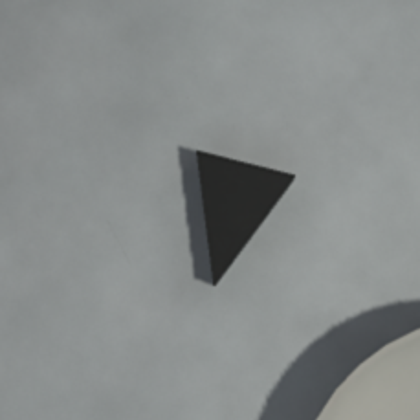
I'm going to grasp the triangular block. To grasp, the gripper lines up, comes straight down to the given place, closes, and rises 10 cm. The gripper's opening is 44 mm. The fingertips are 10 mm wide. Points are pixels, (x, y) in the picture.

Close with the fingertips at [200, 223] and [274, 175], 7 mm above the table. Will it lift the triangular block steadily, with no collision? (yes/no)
no
